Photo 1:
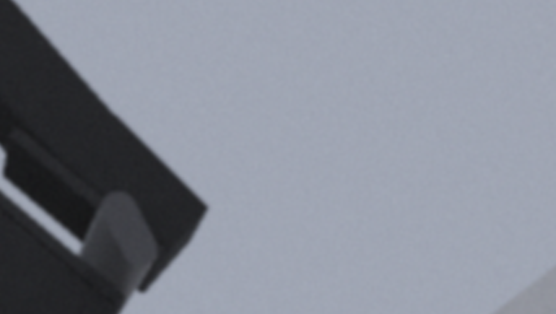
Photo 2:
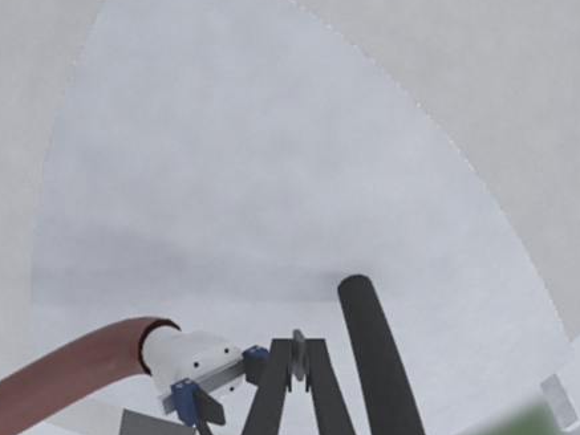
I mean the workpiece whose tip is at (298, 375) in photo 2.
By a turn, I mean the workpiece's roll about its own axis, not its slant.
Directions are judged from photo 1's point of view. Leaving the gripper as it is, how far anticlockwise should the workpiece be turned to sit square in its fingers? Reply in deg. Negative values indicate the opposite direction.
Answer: 23
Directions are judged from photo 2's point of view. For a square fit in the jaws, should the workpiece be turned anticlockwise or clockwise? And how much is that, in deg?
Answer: Clockwise, 23°
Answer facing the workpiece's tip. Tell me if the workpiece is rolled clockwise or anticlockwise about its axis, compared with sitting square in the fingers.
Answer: Clockwise
